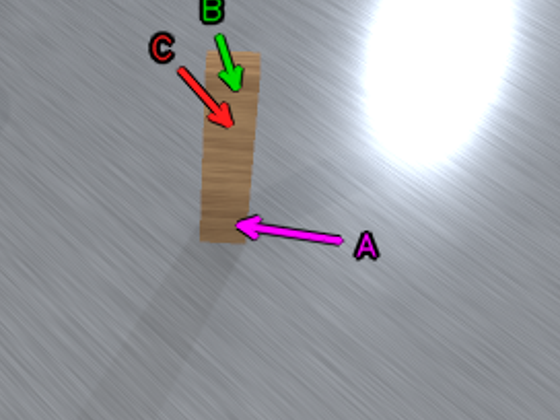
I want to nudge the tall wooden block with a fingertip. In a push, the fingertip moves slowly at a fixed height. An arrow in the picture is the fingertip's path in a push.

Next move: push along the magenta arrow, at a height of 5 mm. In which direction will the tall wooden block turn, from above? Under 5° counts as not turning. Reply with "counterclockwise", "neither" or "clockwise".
neither
